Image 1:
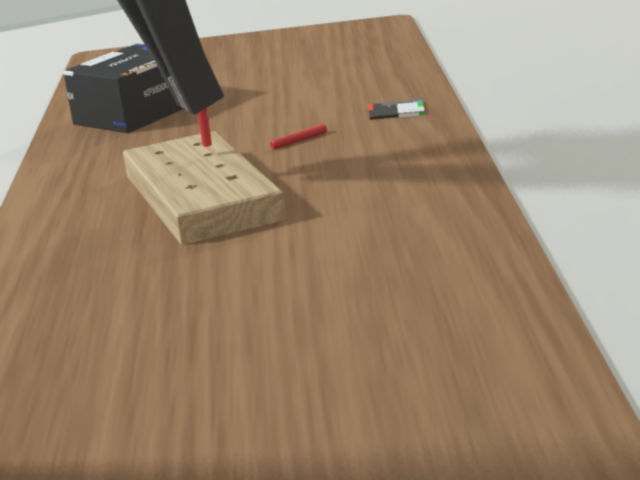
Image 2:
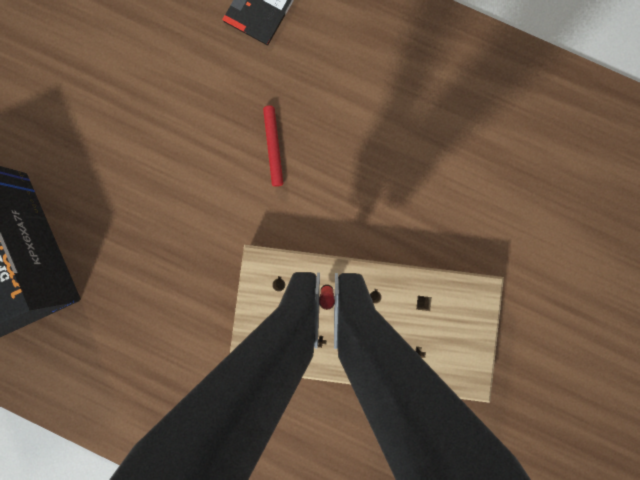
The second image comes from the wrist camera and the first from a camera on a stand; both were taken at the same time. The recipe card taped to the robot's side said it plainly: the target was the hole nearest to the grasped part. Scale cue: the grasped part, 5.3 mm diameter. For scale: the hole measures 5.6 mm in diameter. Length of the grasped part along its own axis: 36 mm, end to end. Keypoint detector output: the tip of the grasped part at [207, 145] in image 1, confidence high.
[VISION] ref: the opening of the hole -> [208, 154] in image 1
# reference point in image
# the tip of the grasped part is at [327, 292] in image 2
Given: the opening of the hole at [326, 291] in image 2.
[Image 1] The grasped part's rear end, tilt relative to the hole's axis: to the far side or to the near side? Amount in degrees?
0.0°

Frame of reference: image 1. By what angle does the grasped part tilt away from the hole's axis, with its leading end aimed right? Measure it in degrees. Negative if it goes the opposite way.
0.0

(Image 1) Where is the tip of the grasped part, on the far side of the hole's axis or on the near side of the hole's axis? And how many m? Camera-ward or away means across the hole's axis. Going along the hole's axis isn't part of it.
0.000 m
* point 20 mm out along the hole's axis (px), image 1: [203, 118]
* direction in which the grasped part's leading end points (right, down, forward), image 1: [0.10, 0.91, 0.39]
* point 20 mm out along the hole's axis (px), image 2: [326, 295]
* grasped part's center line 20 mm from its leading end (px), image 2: [327, 296]
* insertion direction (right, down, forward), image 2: [0.02, 0.04, 1.00]
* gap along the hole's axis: 0.005 m
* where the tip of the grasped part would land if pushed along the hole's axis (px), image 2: [327, 291]
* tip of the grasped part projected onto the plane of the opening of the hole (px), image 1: [208, 154]

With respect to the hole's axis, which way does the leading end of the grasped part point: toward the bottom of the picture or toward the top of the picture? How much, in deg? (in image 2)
0.0°

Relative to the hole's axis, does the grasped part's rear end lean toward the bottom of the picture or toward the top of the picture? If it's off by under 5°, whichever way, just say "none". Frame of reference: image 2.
none
